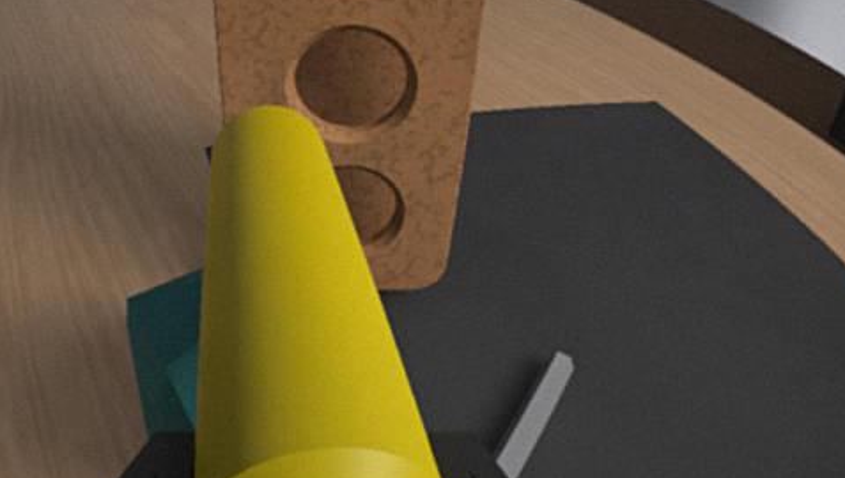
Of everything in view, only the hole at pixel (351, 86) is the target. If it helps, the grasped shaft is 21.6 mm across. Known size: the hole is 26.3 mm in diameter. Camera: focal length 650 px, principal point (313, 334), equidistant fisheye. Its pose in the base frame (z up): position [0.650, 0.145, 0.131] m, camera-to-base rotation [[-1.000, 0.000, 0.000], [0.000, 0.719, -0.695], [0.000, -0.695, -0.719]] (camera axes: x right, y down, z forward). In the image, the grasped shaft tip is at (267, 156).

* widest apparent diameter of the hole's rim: 116 px
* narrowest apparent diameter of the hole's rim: 102 px
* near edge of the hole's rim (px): (353, 33)
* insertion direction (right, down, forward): [0.00, -0.72, 0.70]
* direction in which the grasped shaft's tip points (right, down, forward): [-0.11, -0.59, 0.80]
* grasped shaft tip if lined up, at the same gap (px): (358, 147)
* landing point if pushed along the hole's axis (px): (275, 93)
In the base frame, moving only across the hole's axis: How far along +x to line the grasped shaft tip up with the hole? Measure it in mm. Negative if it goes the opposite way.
-17.3
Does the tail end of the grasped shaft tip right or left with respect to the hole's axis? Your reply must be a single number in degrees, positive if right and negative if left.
6
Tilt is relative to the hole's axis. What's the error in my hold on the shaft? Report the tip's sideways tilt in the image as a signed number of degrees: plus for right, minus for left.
-6°
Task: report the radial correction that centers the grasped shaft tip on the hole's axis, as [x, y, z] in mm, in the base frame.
[-17.3, 0.0, 1.8]
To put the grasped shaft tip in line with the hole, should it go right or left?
right
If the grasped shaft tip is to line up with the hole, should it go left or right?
right
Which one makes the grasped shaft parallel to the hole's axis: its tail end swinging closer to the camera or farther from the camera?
farther
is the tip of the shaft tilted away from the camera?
yes
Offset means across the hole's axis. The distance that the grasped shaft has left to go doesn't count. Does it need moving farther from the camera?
No.
